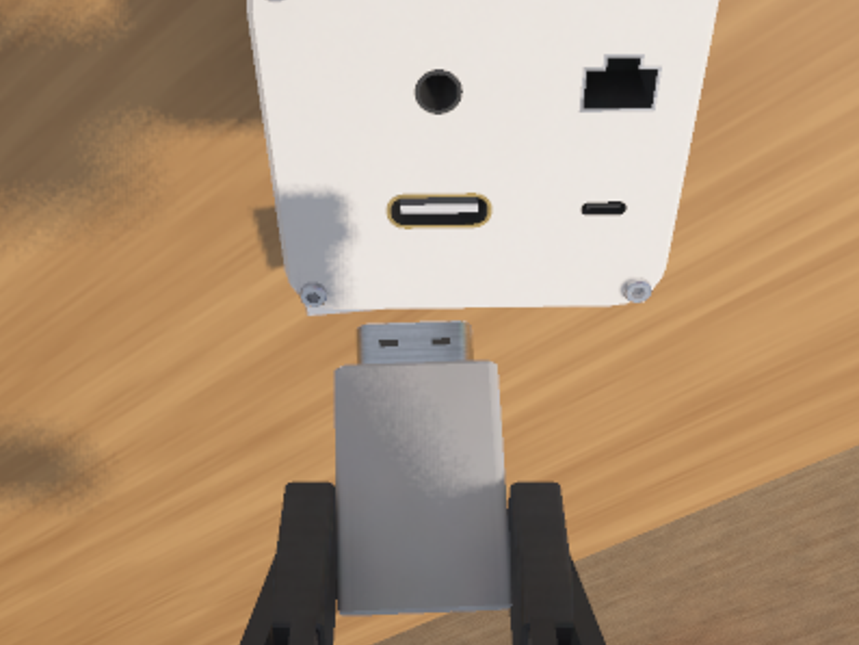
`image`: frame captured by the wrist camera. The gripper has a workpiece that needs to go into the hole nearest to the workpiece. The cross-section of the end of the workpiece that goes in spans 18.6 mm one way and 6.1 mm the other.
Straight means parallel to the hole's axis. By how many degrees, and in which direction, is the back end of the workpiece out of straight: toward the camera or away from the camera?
29°, away from the camera
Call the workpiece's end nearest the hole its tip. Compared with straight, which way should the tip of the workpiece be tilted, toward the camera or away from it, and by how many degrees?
Away from the camera, 29°
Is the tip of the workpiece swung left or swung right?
It's swung left.
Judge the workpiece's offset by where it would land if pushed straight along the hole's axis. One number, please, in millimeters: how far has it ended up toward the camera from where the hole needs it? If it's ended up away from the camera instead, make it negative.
+3 mm
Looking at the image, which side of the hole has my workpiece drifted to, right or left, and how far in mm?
Left, 5 mm
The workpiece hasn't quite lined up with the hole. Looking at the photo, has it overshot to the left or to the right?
It has overshot to the left.
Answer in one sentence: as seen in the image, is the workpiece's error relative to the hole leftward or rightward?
Its error is leftward.
